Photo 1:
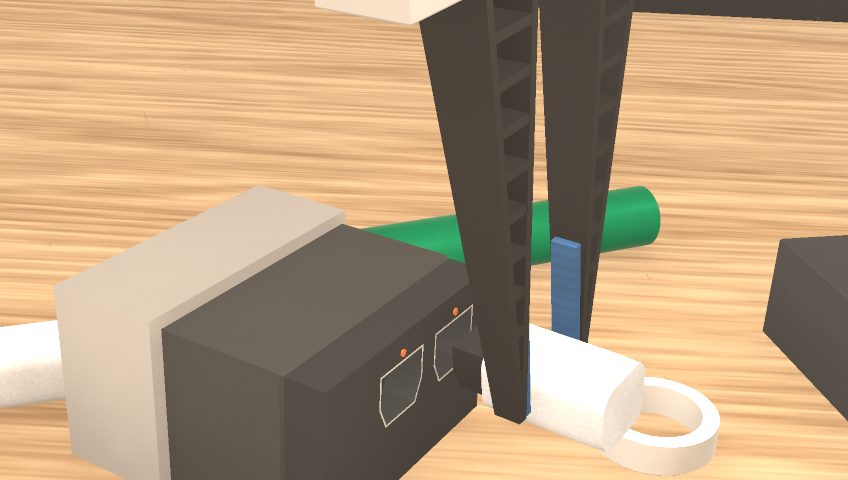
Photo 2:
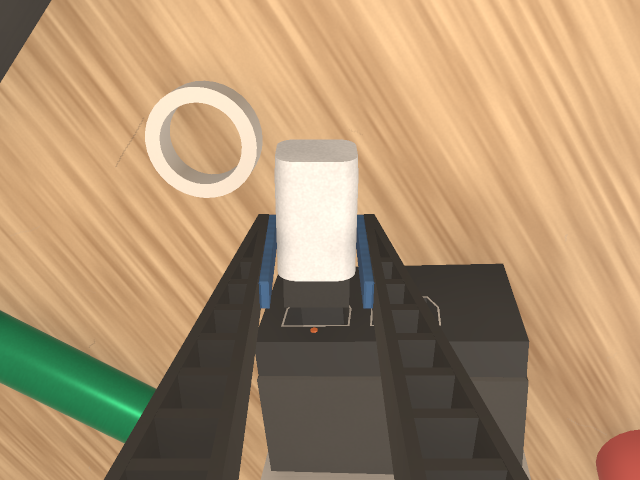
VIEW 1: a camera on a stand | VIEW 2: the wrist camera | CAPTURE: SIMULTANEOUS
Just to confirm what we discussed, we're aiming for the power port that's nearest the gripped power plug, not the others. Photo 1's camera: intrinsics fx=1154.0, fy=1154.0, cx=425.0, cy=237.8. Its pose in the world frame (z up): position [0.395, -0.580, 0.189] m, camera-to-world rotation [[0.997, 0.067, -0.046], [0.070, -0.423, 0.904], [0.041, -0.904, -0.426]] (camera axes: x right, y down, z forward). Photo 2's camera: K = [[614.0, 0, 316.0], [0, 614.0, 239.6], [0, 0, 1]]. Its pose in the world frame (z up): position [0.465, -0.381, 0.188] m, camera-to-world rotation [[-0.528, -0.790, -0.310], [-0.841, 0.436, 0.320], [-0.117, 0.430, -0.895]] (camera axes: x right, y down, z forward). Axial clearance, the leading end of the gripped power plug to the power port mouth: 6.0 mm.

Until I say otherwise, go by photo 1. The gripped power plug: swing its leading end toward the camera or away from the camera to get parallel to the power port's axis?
toward
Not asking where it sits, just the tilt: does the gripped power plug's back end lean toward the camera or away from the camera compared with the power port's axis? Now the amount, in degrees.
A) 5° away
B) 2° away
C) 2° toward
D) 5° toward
D
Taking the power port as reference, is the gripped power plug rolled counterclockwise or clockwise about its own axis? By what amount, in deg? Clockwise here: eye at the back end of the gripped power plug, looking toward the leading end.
7° counterclockwise
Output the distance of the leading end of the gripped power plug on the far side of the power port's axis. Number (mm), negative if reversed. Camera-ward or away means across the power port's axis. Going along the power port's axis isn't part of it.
0
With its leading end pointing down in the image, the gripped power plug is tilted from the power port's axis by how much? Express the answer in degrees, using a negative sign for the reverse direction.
-1
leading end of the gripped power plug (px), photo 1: (472, 351)
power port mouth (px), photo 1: (453, 344)
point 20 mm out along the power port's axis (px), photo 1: (519, 367)
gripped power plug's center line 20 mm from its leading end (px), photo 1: (537, 375)
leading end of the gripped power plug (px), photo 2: (316, 294)
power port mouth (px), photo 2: (318, 311)
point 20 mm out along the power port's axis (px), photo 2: (312, 251)
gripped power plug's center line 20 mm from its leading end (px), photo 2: (316, 233)
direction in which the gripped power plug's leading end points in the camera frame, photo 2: [0.00, 0.89, 0.46]
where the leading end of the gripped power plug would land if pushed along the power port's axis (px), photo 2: (318, 311)
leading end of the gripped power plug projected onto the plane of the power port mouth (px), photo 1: (453, 344)
